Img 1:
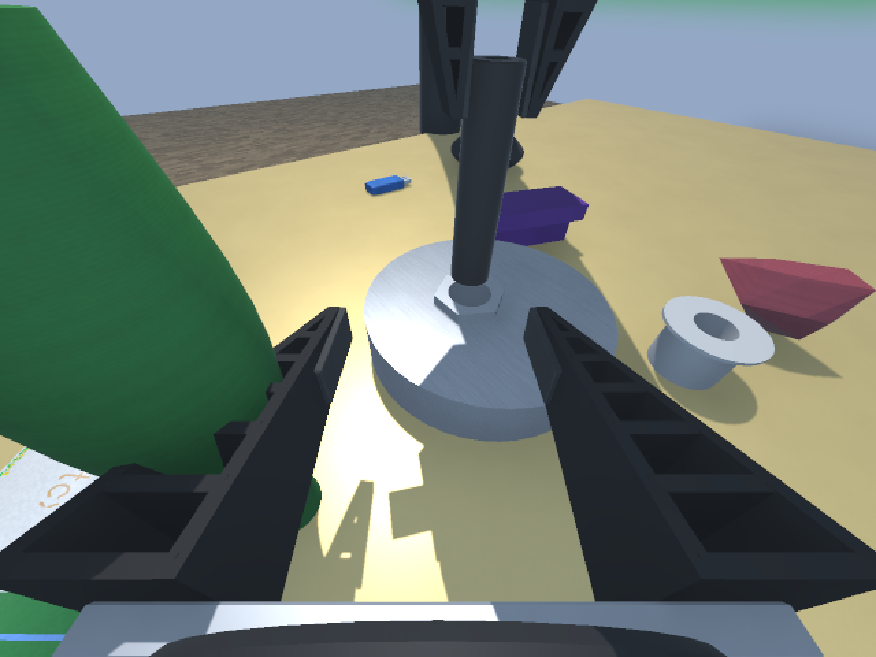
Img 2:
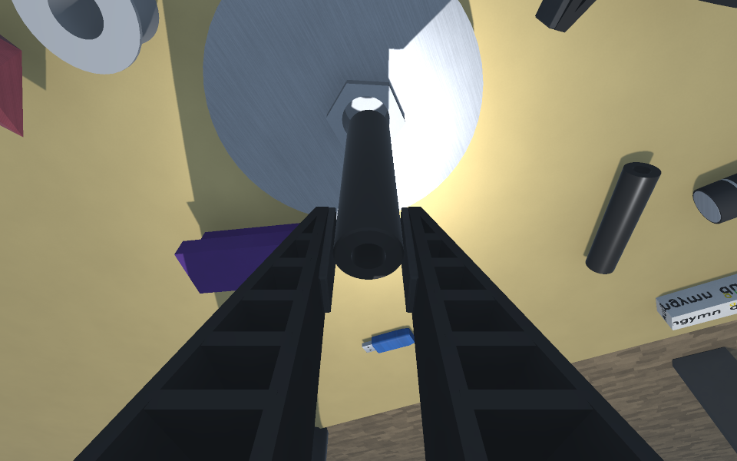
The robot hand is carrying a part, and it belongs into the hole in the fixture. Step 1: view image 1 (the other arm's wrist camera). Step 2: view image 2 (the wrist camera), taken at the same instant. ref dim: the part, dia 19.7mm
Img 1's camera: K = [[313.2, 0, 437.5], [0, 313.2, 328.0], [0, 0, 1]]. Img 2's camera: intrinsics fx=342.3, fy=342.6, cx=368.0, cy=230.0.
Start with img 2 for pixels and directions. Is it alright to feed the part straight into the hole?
Yes. It's lined up and straight, so guide it straight in.
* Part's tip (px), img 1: (469, 274)
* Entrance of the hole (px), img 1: (469, 292)
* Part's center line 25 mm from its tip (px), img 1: (475, 229)
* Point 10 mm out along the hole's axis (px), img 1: (471, 277)
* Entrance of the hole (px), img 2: (365, 120)
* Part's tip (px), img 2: (368, 130)
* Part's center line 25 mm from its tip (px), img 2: (368, 155)
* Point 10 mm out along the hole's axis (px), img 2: (365, 128)
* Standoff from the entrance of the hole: 12.0 mm
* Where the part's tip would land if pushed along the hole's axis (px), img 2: (368, 120)
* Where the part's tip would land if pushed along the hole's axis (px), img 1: (467, 292)
